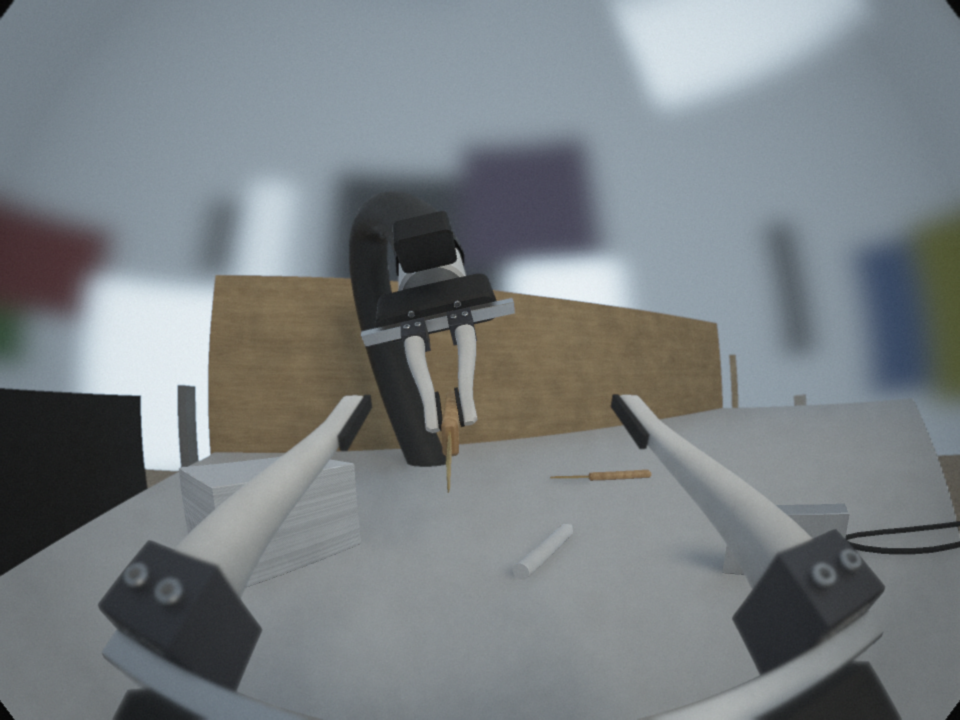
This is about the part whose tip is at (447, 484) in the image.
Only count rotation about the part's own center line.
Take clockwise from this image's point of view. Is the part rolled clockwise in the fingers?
Yes
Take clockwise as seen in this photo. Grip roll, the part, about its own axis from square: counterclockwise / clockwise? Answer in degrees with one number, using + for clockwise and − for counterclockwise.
+10.9
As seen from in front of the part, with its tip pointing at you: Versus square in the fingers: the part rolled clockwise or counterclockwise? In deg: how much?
Clockwise, 10.9°
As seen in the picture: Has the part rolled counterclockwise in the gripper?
No
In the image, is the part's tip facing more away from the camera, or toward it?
Toward
